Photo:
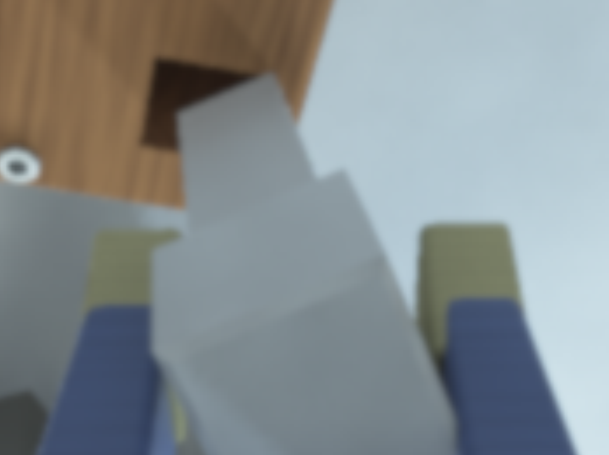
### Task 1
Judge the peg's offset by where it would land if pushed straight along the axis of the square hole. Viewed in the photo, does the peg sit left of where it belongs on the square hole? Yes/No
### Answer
No
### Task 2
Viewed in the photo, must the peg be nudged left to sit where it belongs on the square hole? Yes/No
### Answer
Yes
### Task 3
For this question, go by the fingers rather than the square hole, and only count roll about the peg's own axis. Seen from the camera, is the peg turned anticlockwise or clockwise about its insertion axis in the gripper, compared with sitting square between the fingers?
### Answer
Anticlockwise
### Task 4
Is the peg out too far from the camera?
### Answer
Yes
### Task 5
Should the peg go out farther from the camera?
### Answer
No
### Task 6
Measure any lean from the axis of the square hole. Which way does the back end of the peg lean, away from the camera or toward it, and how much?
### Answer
Toward the camera, 22 degrees.
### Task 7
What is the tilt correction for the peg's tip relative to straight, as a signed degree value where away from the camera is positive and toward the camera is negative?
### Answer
-22°
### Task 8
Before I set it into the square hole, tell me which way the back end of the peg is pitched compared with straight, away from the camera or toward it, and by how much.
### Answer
Toward the camera by 22°
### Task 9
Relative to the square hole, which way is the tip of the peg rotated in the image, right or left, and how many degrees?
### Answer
Left, 4 degrees
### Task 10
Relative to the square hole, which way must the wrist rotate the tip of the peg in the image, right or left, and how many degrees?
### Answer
Right, 4 degrees
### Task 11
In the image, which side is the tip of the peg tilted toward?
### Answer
Left
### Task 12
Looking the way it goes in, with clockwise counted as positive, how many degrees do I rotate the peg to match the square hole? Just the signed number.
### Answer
+34
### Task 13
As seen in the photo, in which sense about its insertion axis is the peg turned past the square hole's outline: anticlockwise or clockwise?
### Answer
anticlockwise
